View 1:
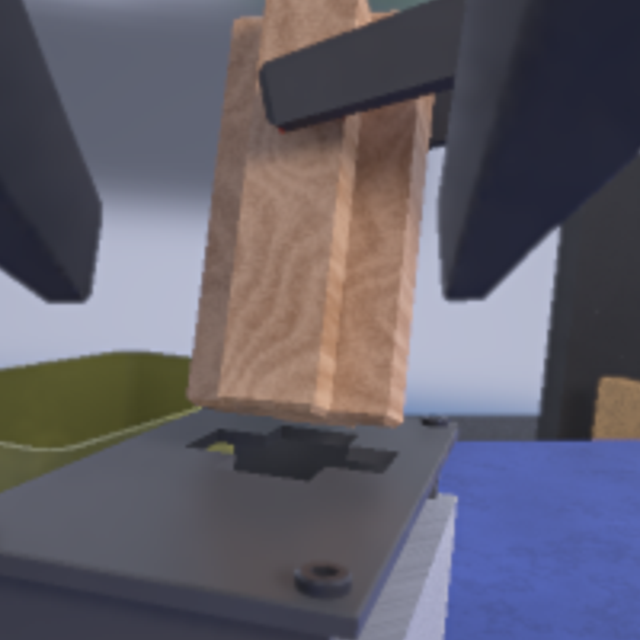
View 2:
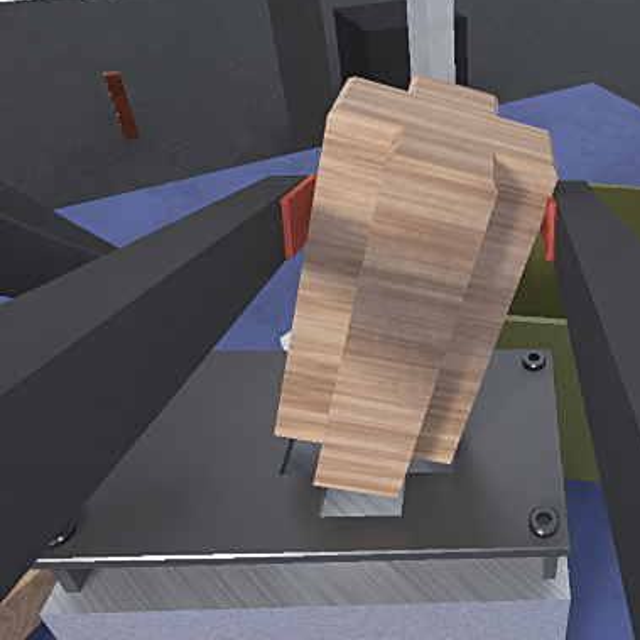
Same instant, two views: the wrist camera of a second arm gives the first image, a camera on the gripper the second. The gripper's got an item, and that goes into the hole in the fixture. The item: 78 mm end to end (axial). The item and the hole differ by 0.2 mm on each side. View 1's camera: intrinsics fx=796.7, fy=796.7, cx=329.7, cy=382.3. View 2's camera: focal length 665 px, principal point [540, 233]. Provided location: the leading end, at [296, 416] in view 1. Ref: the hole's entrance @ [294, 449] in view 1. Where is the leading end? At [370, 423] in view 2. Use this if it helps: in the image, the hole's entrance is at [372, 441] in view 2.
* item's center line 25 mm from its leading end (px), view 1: [310, 290]
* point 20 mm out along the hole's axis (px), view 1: [300, 347]
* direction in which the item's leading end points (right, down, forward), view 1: [-0.10, 0.99, -0.10]
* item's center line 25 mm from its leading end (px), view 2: [391, 344]
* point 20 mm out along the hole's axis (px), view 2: [364, 381]
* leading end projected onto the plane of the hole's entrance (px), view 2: [372, 441]
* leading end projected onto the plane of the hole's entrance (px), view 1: [294, 449]
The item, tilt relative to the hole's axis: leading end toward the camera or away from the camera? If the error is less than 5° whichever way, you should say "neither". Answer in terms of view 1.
toward
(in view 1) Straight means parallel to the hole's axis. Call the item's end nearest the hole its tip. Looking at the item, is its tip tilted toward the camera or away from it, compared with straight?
toward
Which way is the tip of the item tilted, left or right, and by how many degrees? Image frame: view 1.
Left, 3 degrees
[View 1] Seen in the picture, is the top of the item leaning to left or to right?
right
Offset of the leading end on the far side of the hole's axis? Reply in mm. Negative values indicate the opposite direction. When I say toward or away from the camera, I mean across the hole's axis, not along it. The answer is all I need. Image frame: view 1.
-0.1
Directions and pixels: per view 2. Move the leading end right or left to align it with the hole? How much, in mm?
0.1 mm right
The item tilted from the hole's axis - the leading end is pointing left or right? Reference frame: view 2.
left
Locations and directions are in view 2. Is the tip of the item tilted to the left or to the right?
The tip is tilted to the left.
